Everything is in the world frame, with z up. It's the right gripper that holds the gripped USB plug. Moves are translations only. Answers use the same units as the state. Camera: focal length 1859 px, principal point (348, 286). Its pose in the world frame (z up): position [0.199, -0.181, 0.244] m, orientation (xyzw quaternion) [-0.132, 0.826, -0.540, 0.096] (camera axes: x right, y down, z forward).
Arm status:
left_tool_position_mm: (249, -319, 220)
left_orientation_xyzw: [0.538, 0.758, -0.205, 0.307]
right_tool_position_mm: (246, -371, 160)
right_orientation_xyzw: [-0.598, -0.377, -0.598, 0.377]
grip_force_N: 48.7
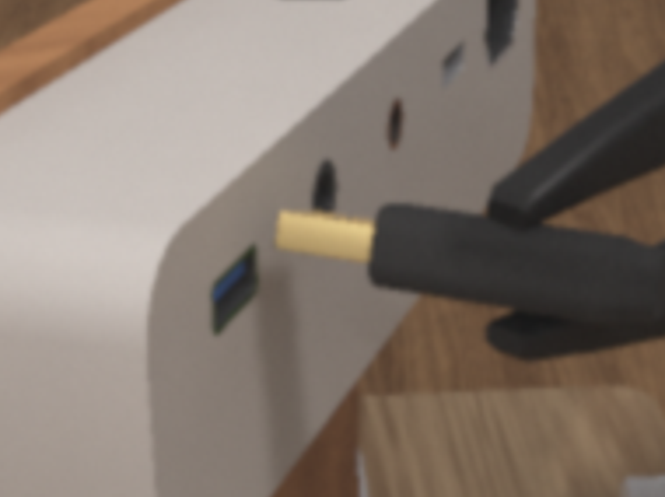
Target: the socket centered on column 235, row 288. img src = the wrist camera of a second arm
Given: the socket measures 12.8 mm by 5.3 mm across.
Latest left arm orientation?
[0.538, 0.758, -0.205, 0.307]
